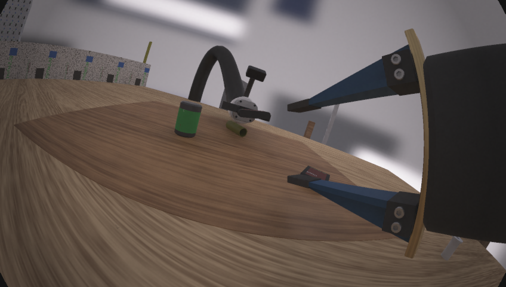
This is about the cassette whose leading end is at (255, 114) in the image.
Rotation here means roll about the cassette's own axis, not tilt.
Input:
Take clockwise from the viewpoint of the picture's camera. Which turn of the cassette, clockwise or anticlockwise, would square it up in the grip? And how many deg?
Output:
11 degrees clockwise
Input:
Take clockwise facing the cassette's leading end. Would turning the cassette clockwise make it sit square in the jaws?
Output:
Yes
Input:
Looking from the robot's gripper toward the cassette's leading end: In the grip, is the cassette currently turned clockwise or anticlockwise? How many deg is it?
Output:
11 degrees clockwise
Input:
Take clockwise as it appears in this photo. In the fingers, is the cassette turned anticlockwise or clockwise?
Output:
Anticlockwise
